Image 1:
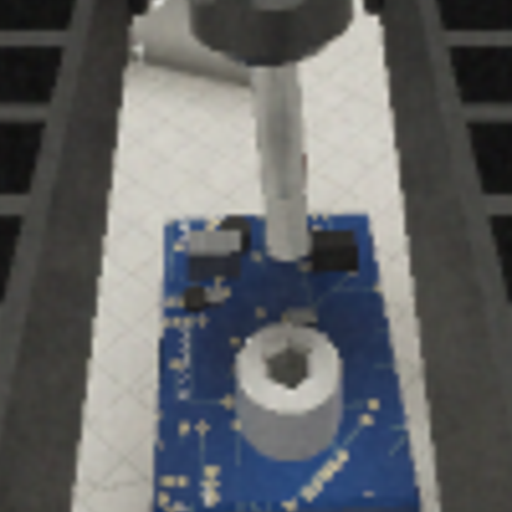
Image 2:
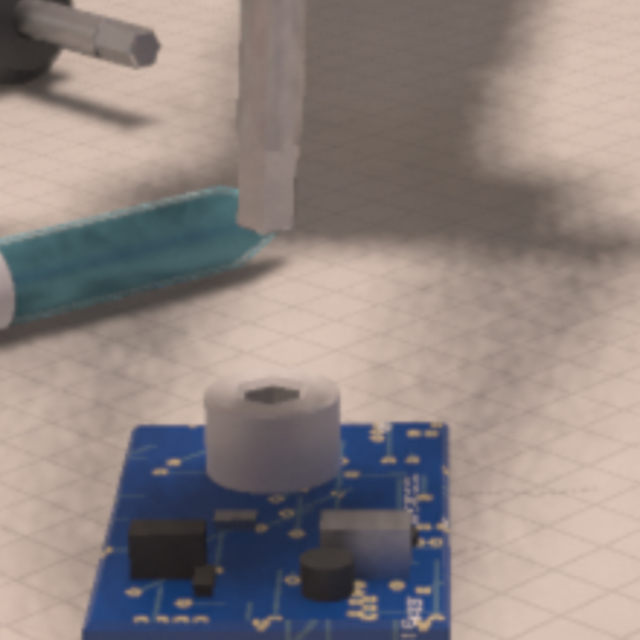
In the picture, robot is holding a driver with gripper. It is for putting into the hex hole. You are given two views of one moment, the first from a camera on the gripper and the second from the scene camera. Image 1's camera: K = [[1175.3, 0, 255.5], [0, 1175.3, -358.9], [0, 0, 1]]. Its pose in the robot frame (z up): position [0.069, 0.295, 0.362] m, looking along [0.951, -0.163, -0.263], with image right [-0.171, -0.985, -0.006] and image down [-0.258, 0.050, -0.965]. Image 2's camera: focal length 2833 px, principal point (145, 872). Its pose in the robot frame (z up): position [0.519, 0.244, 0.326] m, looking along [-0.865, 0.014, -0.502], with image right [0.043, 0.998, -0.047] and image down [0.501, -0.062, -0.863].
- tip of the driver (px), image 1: (289, 249)
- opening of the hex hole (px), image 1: (288, 364)
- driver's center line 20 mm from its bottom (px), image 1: (279, 122)
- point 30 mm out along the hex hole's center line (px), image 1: (289, 197)
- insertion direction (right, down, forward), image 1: [0.01, 0.96, 0.26]
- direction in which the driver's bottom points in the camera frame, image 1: [0.07, 0.99, 0.13]
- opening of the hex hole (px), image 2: (271, 390)
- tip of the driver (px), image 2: (266, 222)
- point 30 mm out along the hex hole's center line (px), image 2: (265, 131)
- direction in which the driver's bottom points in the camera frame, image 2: [0.00, 0.78, 0.62]
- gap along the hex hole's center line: 20.1 mm
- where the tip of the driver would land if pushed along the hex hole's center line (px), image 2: (270, 393)
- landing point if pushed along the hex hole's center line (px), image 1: (288, 358)
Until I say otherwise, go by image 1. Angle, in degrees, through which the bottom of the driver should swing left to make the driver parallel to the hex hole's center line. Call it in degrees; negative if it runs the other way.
4
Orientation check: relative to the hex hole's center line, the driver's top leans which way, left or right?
left
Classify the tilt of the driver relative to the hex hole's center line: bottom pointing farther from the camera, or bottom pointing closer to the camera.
closer
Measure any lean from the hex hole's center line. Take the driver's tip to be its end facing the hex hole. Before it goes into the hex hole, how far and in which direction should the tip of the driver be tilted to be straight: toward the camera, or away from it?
8° away from the camera
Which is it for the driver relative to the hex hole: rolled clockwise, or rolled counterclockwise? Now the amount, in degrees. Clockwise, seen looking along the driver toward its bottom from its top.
Can't tell exactly from this view: probably between 9° clockwise and 21° counterclockwise. I'd look again from closer, or from another side.
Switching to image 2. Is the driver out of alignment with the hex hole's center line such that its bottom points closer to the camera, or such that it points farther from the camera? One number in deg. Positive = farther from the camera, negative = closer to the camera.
8
